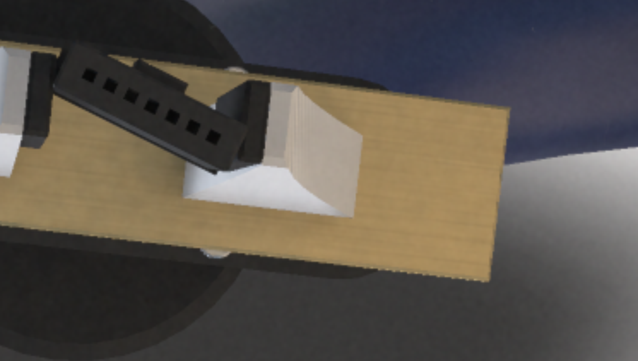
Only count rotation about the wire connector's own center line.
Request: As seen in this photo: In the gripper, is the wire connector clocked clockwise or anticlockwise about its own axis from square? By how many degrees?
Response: 19° clockwise

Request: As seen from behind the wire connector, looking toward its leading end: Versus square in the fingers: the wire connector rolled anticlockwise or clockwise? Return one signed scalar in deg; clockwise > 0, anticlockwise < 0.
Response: -19
